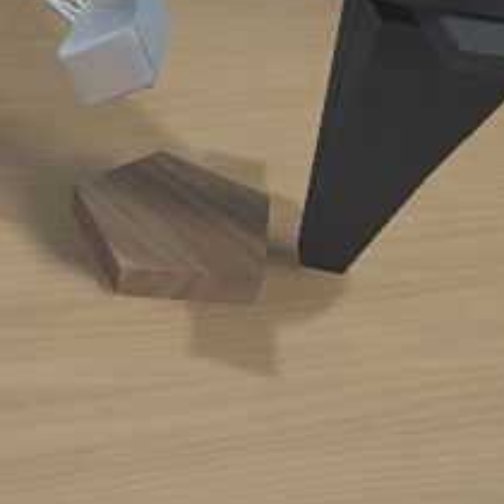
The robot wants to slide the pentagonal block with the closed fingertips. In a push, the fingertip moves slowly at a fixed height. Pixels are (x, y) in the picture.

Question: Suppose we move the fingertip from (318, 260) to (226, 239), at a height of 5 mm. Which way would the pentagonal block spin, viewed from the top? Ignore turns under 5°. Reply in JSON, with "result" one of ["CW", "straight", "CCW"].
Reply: {"result": "straight"}
